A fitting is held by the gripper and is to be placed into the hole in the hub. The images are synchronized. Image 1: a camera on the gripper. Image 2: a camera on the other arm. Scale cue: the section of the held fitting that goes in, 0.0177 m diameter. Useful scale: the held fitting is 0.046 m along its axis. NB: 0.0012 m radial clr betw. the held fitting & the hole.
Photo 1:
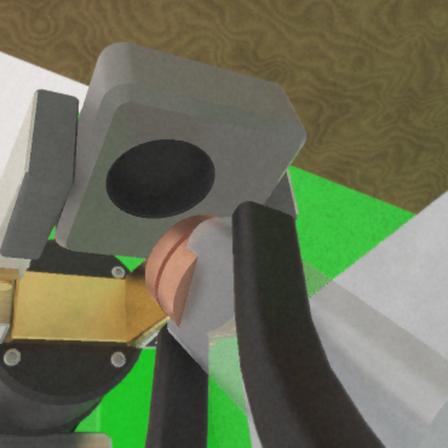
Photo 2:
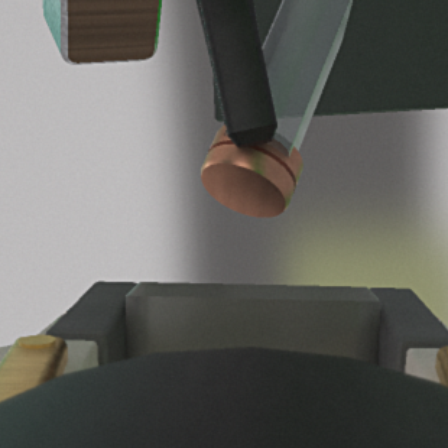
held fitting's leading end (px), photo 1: (187, 259)
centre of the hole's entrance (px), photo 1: (161, 181)
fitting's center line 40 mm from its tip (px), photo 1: (381, 428)
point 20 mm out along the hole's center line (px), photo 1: (177, 265)
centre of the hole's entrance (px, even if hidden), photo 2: (226, 285)
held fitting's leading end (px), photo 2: (243, 191)
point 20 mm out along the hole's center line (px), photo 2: (228, 178)
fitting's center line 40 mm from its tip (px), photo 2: (310, 29)
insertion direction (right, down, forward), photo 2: [-0.02, 1.00, 0.07]
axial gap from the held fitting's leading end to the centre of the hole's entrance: 17 mm
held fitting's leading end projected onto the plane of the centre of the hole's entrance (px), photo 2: (241, 285)
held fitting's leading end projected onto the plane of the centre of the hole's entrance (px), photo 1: (172, 187)
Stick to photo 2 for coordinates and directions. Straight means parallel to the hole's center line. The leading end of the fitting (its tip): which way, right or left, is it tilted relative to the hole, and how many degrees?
Left, 19°
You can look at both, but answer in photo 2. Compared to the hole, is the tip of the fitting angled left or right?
Left.
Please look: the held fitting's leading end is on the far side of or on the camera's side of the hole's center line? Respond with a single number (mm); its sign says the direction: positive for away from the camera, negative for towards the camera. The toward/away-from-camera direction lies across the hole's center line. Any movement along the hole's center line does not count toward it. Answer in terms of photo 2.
-1
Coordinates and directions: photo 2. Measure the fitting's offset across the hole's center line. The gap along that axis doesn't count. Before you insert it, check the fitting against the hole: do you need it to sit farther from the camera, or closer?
Farther
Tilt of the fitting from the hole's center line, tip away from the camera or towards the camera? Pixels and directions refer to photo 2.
towards
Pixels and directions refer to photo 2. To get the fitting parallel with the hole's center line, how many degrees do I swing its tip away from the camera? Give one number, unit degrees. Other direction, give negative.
23
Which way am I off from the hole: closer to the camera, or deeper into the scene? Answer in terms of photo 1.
Deeper into the scene.
